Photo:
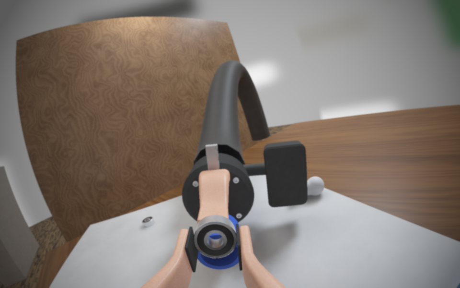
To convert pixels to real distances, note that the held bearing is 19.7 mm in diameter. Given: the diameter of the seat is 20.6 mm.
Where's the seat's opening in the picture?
(219, 253)
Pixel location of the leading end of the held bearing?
(215, 233)
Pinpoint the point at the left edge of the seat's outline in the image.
(200, 252)
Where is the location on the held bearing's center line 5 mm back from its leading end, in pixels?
(215, 237)
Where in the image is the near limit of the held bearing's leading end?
(215, 214)
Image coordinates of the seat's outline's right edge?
(238, 253)
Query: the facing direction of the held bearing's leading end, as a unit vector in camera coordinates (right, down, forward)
[-0.07, 0.02, 1.00]
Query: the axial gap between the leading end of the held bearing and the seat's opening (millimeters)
1.8
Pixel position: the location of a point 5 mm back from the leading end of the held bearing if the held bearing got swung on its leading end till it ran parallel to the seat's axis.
(215, 238)
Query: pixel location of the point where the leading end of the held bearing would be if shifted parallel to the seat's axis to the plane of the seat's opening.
(215, 230)
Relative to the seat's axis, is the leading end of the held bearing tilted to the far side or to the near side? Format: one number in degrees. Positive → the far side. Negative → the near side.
9.8
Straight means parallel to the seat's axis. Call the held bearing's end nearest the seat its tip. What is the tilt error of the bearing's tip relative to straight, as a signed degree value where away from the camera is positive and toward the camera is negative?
+9.8°
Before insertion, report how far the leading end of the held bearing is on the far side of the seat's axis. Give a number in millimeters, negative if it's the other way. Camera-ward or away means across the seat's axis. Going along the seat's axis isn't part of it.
-15.2
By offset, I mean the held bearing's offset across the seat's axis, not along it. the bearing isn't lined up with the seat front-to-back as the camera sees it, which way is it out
forward, toward the camera
